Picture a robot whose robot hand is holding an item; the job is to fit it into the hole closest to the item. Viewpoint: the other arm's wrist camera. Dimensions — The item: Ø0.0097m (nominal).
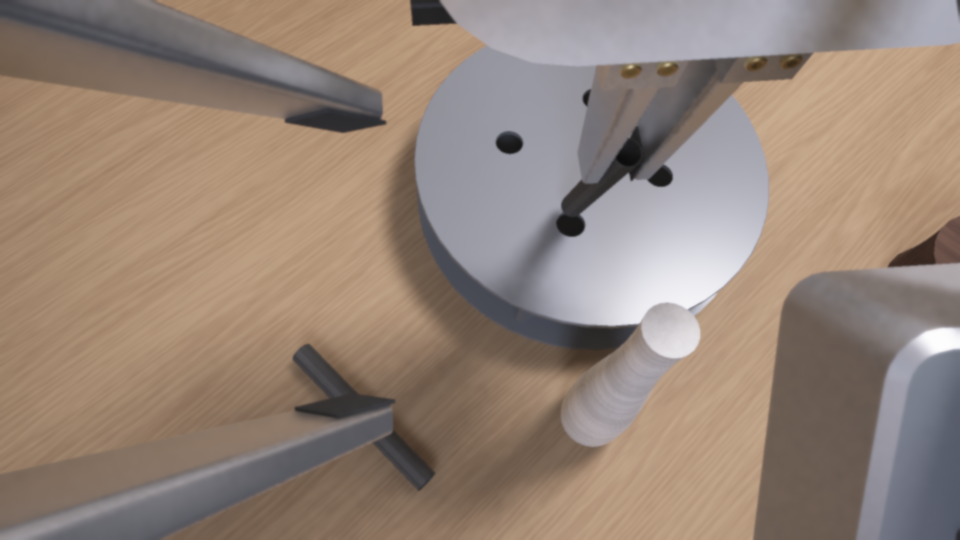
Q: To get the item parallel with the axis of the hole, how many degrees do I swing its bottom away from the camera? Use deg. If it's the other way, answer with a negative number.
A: -15.9
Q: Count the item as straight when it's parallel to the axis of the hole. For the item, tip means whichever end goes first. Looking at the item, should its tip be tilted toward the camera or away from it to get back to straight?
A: toward
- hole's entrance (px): (570, 224)
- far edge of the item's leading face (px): (576, 195)
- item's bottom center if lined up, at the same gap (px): (574, 214)
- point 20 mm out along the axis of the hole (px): (579, 200)
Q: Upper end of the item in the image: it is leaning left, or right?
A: right
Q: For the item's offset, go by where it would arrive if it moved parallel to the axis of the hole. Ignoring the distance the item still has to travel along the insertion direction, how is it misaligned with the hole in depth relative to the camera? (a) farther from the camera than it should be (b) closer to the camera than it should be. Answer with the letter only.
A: a
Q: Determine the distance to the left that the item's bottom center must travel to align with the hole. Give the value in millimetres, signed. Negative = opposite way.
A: -1.9
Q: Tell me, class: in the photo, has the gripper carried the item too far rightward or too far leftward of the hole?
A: It has carried it too far leftward.
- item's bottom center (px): (572, 205)
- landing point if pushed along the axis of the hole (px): (569, 215)
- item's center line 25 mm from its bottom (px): (586, 192)
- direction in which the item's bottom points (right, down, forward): [-0.08, 0.11, 0.99]
